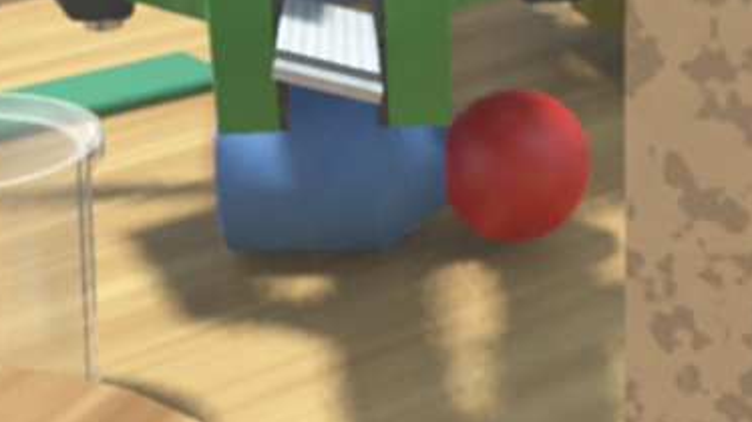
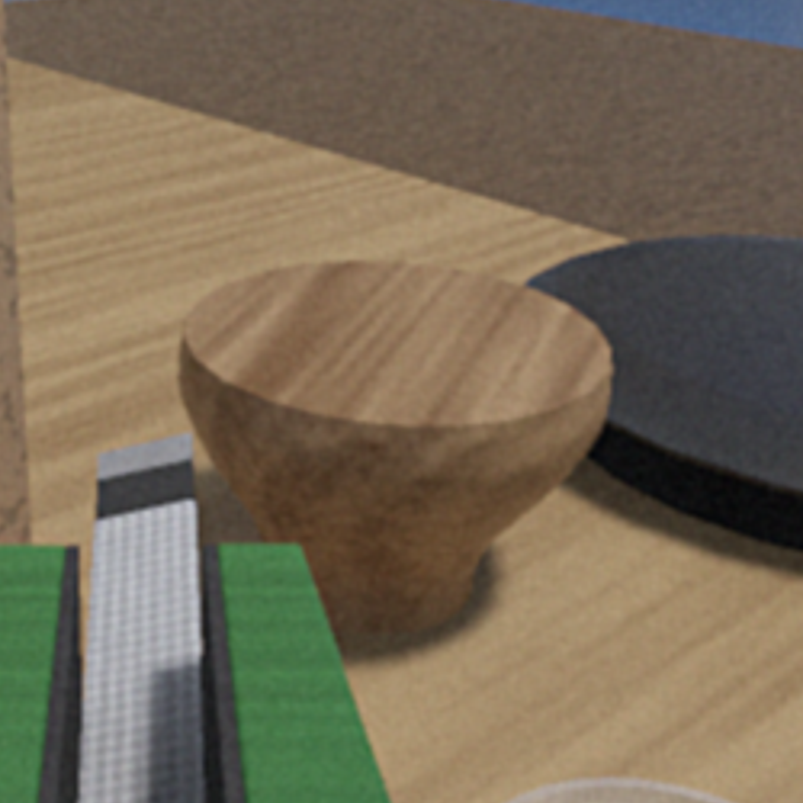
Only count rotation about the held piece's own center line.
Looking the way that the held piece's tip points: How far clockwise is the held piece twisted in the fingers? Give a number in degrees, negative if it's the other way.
-16
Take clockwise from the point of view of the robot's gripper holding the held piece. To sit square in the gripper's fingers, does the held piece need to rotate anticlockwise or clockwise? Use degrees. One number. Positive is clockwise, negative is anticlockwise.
+16
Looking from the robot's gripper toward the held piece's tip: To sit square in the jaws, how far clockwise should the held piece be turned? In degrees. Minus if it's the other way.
+16
